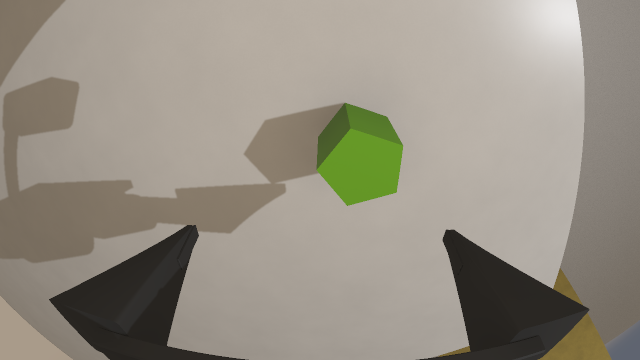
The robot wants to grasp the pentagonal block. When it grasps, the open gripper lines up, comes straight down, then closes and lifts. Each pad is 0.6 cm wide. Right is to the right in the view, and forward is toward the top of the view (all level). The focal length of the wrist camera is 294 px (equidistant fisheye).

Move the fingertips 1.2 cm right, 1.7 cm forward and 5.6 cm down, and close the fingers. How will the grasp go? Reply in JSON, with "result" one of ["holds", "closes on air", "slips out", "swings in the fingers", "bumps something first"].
{"result": "holds"}

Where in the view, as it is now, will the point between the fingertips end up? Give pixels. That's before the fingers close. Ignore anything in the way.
(344, 137)

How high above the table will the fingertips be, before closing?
1.0 cm

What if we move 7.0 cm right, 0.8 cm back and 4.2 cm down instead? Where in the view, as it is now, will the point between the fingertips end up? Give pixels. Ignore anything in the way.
(447, 192)

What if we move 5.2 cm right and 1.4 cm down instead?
(436, 212)

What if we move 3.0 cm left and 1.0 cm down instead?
(250, 218)

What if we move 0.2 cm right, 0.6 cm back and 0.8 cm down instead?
(324, 233)
